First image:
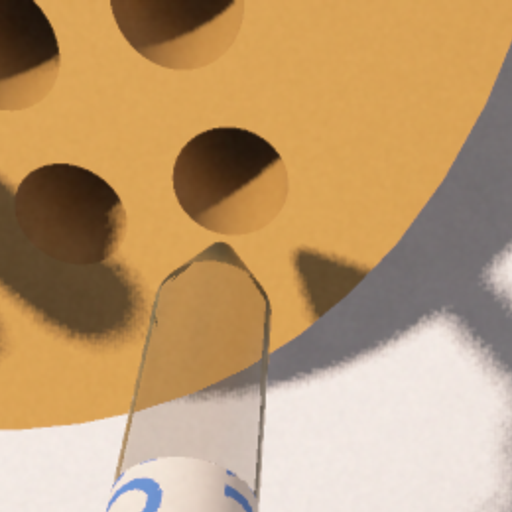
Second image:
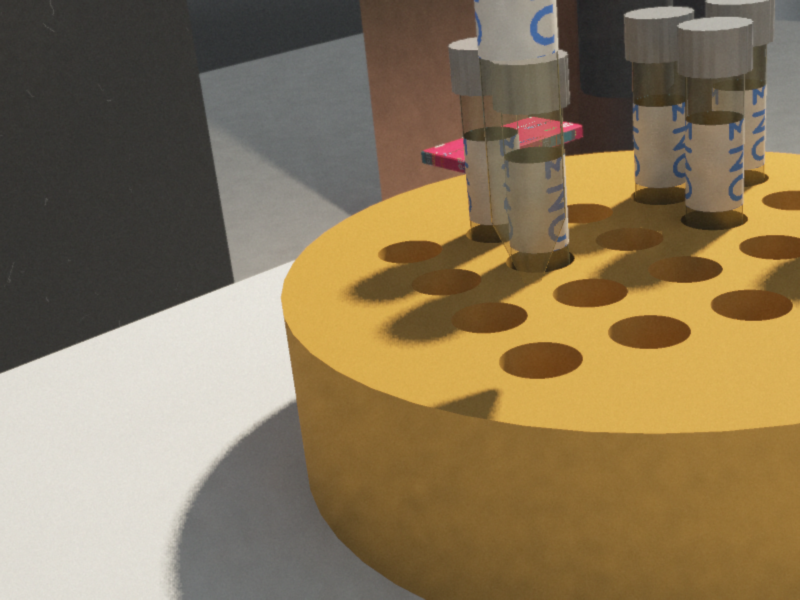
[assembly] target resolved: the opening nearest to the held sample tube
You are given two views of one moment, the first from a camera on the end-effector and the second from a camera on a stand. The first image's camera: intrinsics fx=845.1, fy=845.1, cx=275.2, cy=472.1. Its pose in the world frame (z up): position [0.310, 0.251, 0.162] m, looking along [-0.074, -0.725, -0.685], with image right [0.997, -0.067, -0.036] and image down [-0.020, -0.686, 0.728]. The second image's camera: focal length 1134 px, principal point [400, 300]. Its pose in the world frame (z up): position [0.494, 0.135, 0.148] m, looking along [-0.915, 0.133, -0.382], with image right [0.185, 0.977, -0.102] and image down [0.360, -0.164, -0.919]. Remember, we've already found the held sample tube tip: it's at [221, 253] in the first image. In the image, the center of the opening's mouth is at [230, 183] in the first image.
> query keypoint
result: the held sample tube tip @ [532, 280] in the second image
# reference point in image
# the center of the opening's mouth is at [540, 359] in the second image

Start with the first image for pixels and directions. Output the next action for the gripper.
It's lined up and straight, so slide it straight in.
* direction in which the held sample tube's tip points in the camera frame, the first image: [0.03, -0.73, 0.68]
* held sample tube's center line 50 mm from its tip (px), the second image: [516, 20]
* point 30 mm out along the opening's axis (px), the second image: [532, 218]
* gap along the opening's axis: 17.3 mm
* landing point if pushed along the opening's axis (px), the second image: [537, 360]
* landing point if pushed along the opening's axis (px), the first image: [230, 188]
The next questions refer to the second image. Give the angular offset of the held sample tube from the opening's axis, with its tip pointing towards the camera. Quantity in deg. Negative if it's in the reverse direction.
0
